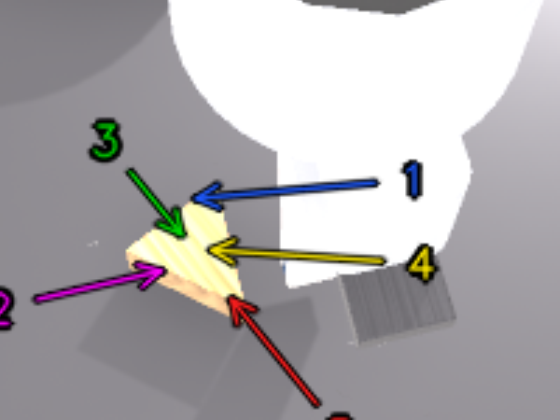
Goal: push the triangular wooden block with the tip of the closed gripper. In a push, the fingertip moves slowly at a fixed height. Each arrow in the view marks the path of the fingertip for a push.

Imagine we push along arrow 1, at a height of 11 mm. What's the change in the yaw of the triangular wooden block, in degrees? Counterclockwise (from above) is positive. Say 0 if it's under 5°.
38

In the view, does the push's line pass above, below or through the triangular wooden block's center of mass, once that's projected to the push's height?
Above it

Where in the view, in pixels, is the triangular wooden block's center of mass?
[196, 255]

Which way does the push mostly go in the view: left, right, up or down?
left
